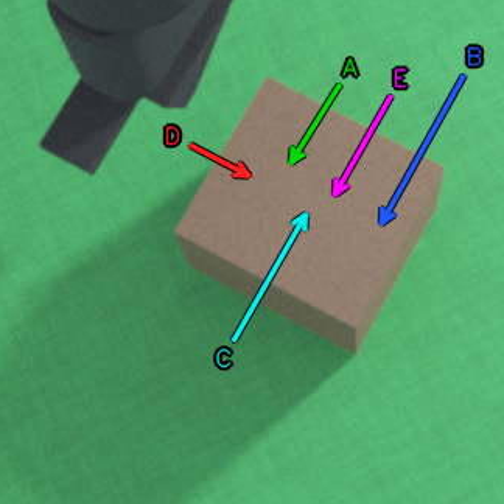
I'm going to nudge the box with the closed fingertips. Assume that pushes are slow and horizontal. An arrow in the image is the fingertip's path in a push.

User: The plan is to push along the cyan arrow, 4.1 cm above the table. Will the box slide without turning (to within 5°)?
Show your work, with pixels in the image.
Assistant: The push goes from [234, 339] to [305, 215].
In the image, it goes mostly up.
The center of mass is at [312, 218]. Projected to the push's height, it's at [311, 209].
The push's line passes through the center of mass.
Pushing up, through the center of mass, slides it with almost no turn.
Answer: Yes
